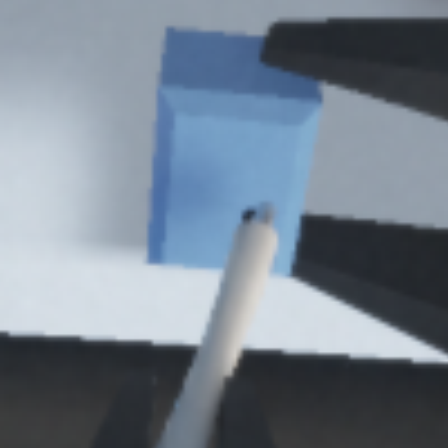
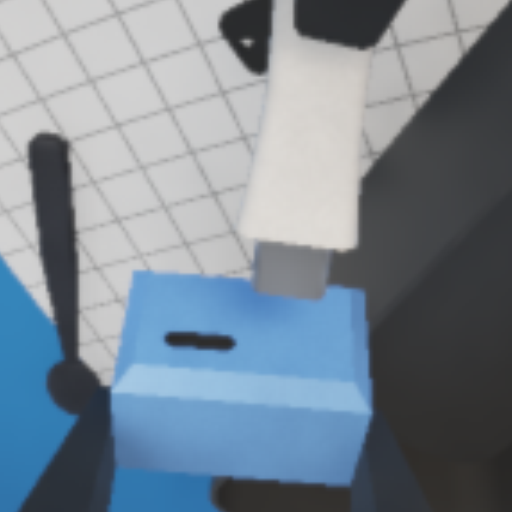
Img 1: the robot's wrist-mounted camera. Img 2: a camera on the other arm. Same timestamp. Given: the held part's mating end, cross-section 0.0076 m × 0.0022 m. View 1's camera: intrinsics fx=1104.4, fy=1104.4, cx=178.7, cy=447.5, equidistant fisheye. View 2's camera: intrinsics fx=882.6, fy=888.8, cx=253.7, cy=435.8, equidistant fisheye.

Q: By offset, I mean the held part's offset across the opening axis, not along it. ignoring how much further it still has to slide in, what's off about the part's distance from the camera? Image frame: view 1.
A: it's too close
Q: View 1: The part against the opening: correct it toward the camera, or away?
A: away
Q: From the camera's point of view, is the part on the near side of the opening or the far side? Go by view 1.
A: The near side.
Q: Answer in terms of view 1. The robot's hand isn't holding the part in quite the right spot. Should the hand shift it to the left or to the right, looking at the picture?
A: It should shift it to the left.
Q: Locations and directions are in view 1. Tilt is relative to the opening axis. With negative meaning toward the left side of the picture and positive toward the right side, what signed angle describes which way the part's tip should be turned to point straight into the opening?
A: -12°
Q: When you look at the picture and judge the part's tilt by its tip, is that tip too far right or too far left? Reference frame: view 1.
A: The tip is too far right.
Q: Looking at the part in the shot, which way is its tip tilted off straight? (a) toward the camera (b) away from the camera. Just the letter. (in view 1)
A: b
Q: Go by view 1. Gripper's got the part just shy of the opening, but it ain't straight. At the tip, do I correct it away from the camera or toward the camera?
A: Toward
